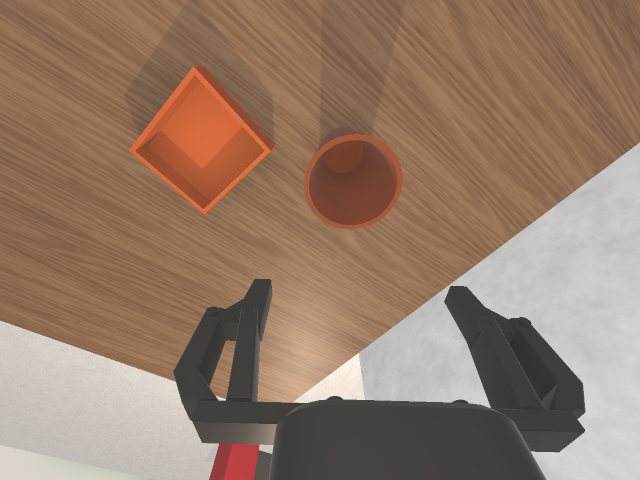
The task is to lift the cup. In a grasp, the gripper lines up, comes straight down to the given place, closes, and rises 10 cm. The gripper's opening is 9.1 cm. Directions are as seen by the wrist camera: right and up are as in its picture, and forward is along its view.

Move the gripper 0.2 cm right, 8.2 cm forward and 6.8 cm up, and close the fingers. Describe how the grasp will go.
It's held firmly, and lifts cleanly.
